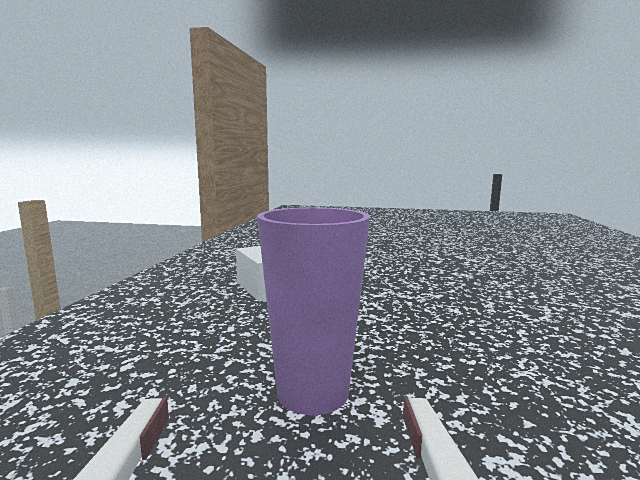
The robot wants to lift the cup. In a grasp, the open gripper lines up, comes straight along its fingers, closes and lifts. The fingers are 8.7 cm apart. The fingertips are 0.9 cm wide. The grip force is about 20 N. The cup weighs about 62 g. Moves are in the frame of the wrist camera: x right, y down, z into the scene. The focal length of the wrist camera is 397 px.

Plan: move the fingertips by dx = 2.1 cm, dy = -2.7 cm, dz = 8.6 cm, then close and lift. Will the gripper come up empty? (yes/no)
no

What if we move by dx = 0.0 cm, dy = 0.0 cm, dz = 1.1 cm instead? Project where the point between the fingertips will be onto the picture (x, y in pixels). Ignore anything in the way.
(288, 395)

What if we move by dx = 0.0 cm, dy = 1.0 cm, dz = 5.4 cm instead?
(295, 382)

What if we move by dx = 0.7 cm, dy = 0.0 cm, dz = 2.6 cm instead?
(308, 382)

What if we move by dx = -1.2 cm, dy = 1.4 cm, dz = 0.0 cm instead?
(255, 445)

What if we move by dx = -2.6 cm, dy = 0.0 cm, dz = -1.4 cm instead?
(203, 424)

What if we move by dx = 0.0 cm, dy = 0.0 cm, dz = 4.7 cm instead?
(294, 366)

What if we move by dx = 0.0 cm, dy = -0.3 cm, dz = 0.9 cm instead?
(288, 388)

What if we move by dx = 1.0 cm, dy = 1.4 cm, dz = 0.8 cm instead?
(313, 434)
